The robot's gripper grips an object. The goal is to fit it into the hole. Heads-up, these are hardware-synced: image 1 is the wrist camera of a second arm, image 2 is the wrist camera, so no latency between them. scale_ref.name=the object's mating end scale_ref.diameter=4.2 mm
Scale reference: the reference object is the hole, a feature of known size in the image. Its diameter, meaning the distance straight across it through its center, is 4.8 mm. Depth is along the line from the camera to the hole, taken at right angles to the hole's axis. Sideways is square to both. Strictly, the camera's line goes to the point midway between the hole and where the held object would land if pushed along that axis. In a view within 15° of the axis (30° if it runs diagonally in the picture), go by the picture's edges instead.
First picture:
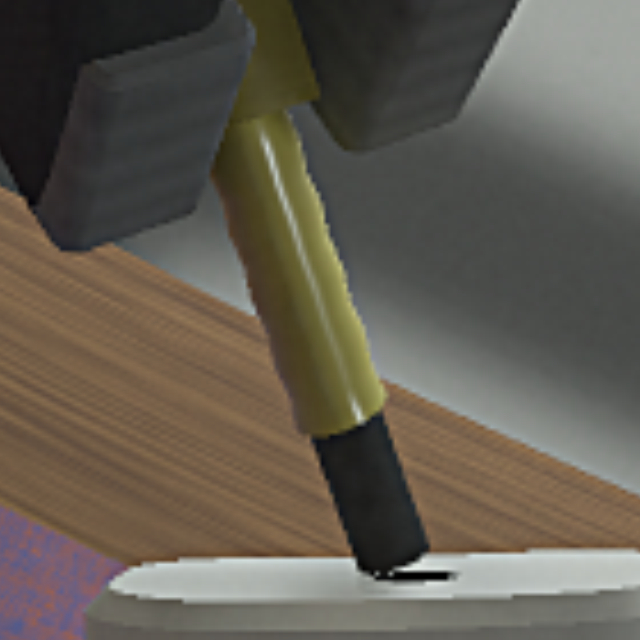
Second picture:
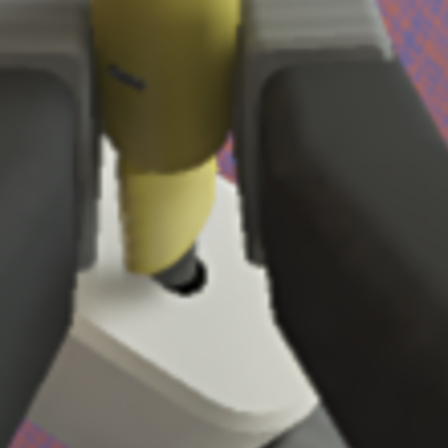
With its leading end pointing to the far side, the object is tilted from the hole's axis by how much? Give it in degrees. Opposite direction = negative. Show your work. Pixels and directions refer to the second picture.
Leading end at (170, 265)
30 mm back along its center line: (166, 88)
If it were straight, that would be at (322, 94)
The difference has a component of 77.0 px to the near side
At about 11.51 px/mm, that's 77.0 / 11.51 = 6.7 mm
Its tail end leans asin(6.7 / 30) = 13° that way, so its leading end points to the far side
=> 13

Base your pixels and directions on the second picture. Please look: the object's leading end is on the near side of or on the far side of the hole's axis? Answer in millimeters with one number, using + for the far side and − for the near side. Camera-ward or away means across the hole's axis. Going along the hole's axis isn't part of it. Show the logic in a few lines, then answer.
The second picture: leading end at (170, 265), hole at (181, 272)
The first picture: leading end at (394, 559), hole at (416, 576)
Let g be the gap along the axis, d the offset away from the second picture's camera, and s the offset to the right in the second picture
s ≈ -1.1 mm
In the second picture it looks -0.1 mm out along the axis: 0.52 g + 0.85 d + 0.01 s = -0.1
In the first picture it looks 1.0 mm out along the axis: 0.99 g + 0.13 d - 0.01 s = 1.0
Solving: g = 1.1 mm, d = -0.8 mm
=> -0.8

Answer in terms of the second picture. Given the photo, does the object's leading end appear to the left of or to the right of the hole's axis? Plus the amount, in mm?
left, 1.1 mm

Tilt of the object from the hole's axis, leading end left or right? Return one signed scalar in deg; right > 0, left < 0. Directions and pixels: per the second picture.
16

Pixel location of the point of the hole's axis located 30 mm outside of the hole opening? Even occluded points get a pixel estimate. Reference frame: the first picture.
(402, 53)

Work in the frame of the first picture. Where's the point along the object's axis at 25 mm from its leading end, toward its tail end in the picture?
(247, 134)

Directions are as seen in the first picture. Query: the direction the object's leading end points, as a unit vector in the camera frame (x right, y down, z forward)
[0.31, 0.95, -0.02]

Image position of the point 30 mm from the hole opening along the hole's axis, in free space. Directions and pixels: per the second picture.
(333, 104)

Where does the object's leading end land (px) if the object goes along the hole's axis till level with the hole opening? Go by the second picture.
(166, 269)

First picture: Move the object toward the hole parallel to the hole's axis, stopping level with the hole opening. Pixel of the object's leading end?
(395, 578)

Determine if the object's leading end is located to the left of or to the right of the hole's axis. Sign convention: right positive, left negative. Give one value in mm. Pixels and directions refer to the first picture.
-1.1

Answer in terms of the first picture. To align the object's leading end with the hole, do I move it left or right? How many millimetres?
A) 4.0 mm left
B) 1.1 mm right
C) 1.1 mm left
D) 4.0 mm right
B

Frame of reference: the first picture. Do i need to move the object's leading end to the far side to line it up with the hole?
yes
